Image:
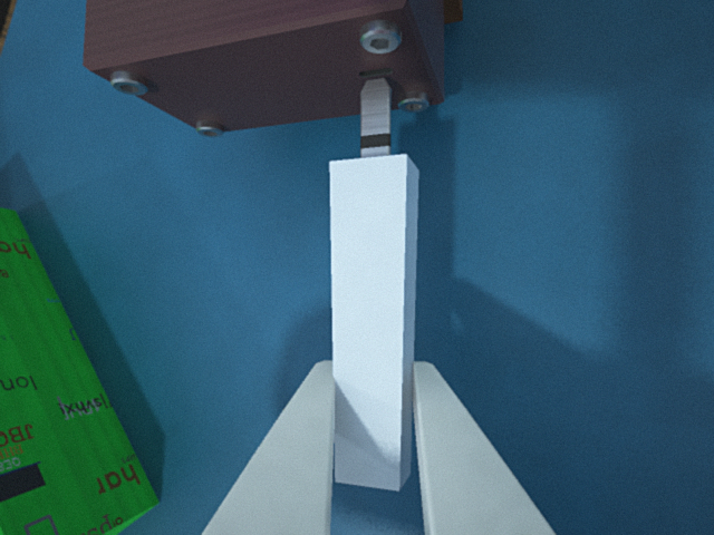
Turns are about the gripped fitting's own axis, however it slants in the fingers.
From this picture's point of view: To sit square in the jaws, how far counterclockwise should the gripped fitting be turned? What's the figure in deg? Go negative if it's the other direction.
-19
